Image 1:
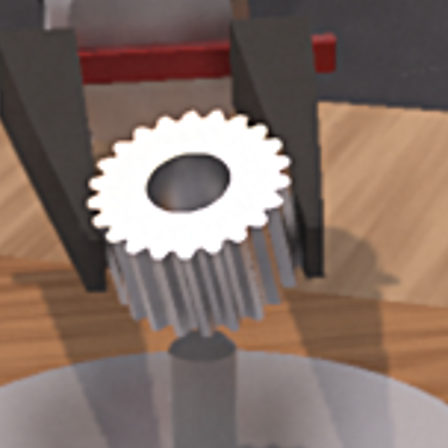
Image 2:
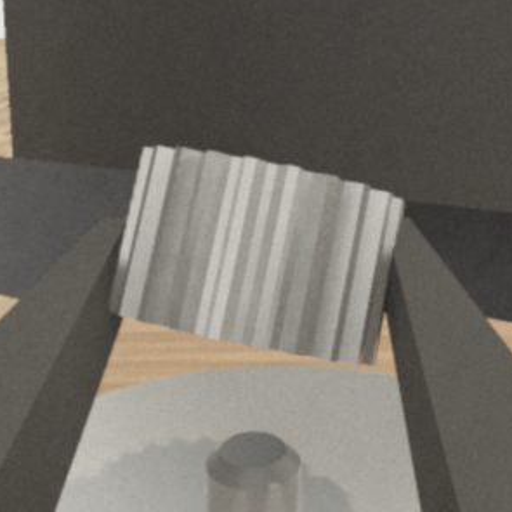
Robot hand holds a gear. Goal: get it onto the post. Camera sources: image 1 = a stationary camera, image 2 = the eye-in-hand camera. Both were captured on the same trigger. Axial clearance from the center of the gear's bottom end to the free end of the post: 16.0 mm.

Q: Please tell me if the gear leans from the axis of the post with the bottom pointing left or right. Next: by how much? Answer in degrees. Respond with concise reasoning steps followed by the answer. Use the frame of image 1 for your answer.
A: Bottom at (209, 262)
20 mm back along its center line: (190, 189)
If it were straight, that would be at (206, 162)
The difference has a component of 17.5 px left
At about 5.46 px/mm, that's 17.5 / 5.46 = 3.2 mm
Its back end leans asin(3.2 / 20) = 9° that way, so its bottom points right
So: 9 degrees right

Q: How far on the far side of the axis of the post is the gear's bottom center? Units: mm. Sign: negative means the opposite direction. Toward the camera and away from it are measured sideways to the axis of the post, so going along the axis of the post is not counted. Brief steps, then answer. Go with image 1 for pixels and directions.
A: Image 1: bottom at (209, 262), post at (202, 338)
Image 2: bottom at (240, 336), post at (253, 449)
Let g be the gap along the axis, d the offset away from image 1's camera, and s the offset to the right in image 1
s ≈ 1.7 mm
In image 1 it looks 14.0 mm out along the axis: 0.91 g + 0.41 d = 14.0
In image 2 it looks 14.3 mm out along the axis: 0.85 g - 0.52 d + 0.07 s = 14.3
Solving: g = 15.9 mm, d = -1.2 mm
So: -1.2

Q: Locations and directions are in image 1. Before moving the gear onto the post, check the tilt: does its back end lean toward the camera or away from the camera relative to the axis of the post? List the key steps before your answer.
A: If it were straight, the gear would be seen about 68° from end-on
It's seen about 44° from end-on
Its back end leans 68 - 44 = 24° toward the camera, so its bottom points away from the camera
So: toward
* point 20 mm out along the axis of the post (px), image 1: (199, 240)
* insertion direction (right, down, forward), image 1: [0.02, 0.96, 0.28]
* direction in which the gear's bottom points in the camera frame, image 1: [0.17, 0.74, 0.65]
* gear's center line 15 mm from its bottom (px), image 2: (263, 226)
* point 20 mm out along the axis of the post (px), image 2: (251, 312)
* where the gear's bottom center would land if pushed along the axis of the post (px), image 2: (242, 443)
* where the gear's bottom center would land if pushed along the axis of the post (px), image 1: (211, 340)

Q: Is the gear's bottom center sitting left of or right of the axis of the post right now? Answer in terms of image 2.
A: left
